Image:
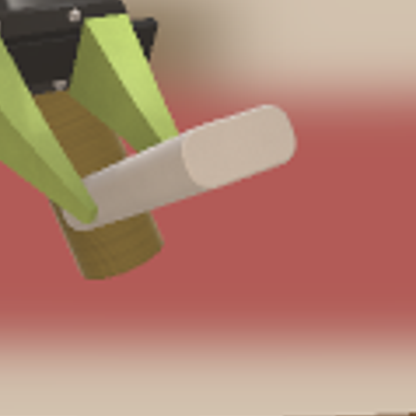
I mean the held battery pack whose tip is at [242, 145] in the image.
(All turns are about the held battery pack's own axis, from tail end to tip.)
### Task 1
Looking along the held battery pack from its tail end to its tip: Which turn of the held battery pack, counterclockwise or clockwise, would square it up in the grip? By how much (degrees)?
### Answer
4° counterclockwise
